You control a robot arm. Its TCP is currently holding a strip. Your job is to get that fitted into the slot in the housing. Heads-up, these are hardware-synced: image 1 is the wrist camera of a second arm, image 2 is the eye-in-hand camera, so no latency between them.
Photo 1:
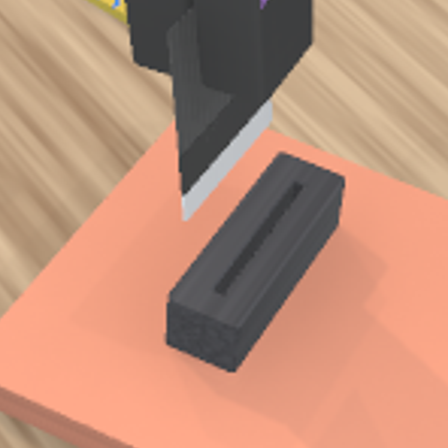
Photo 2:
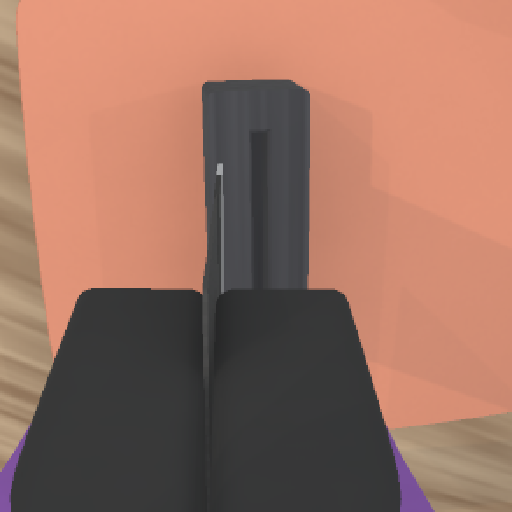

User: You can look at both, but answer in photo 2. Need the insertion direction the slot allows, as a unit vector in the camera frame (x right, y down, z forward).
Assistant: [-0.10, -0.36, 0.93]
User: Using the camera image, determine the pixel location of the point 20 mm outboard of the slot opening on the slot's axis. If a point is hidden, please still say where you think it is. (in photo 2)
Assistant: (298, 327)
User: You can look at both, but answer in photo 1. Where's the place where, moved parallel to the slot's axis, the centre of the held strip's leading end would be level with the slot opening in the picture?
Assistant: (224, 221)
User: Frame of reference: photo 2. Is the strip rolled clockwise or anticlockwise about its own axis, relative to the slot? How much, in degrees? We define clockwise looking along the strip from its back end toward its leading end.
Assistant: Clockwise, 1°
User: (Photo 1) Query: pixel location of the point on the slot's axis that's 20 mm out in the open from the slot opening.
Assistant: (273, 117)
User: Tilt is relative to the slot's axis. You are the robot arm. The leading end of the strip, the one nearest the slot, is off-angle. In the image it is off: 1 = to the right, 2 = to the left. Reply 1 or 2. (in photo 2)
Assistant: 1
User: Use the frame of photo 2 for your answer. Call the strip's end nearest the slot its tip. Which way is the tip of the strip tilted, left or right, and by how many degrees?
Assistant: Right, 7 degrees
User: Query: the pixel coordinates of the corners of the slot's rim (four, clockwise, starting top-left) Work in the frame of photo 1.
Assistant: (294, 180), (305, 184), (223, 293), (212, 289)
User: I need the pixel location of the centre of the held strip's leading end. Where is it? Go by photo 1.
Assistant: (229, 168)
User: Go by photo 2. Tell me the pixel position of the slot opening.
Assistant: (261, 242)
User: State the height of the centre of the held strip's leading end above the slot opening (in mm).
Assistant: 9.3 mm
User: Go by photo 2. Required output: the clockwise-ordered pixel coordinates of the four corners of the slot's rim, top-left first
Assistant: (252, 133), (267, 132), (268, 341), (254, 342)
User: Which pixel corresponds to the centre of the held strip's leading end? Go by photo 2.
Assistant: (221, 281)
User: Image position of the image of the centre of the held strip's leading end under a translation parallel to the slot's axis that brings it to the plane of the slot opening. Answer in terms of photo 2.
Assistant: (212, 247)
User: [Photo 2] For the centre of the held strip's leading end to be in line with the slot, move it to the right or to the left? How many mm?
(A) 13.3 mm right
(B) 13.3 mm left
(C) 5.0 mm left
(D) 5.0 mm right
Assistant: D
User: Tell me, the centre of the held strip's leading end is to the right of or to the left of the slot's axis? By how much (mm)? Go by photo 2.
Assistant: Left, 5.0 mm
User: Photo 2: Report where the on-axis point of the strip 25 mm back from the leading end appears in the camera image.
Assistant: (209, 440)
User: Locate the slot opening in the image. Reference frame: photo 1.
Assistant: (260, 234)
